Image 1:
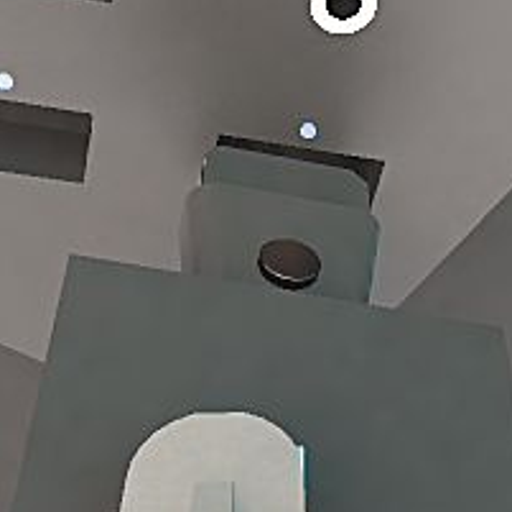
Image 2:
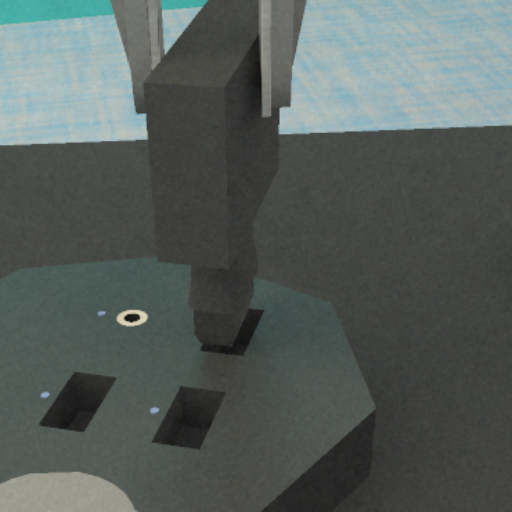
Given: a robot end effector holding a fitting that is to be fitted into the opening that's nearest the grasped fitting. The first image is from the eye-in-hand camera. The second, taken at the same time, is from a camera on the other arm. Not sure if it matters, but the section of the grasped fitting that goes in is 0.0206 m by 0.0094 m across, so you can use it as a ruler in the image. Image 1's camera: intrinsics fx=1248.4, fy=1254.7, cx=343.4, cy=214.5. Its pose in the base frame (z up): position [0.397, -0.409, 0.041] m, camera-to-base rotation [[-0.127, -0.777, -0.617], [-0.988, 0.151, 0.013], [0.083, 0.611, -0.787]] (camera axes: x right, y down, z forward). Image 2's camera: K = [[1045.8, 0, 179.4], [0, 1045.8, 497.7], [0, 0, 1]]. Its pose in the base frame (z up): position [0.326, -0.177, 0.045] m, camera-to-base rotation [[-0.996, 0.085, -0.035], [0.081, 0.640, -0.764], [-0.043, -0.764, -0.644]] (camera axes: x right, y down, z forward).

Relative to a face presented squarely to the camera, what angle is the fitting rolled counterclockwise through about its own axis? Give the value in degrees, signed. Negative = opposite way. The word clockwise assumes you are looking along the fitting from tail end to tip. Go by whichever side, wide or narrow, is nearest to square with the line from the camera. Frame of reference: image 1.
-11

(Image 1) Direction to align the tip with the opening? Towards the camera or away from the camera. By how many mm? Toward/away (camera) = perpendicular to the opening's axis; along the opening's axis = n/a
1.9 mm away

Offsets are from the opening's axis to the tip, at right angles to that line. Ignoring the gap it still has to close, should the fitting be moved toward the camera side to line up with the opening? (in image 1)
No

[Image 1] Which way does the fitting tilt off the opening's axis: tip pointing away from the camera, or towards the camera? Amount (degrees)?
1° away

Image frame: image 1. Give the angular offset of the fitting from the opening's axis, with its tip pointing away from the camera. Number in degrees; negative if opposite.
+1

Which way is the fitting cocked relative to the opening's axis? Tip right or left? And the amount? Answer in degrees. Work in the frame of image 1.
3° right

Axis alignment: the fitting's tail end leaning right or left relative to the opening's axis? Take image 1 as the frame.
left

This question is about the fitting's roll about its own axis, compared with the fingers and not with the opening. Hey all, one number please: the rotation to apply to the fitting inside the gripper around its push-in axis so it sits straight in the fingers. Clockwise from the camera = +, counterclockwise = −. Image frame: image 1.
-15°

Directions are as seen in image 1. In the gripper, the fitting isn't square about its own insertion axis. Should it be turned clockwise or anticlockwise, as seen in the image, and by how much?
anticlockwise, 15°

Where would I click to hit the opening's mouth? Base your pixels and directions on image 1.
(294, 181)

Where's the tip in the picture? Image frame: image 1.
(279, 182)

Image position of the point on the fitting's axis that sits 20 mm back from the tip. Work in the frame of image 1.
(278, 283)

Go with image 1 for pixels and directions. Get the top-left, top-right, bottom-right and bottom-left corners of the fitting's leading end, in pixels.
(220, 145), (351, 170), (337, 217), (208, 194)

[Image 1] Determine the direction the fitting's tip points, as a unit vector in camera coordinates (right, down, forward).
[-0.03, -0.61, 0.80]

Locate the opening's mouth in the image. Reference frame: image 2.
(232, 329)

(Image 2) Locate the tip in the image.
(225, 325)

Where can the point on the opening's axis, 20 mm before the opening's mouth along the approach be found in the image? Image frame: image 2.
(232, 256)

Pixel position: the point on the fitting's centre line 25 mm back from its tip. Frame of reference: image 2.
(222, 233)

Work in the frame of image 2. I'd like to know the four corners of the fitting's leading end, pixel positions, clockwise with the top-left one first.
(219, 304), (248, 308), (231, 346), (200, 343)

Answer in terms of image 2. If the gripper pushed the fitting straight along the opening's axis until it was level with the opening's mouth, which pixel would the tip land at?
(225, 334)

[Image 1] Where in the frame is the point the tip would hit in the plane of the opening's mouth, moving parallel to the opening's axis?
(279, 170)

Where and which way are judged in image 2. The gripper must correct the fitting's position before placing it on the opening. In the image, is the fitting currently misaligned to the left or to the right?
To the left

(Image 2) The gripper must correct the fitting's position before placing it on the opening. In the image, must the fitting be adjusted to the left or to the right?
To the right
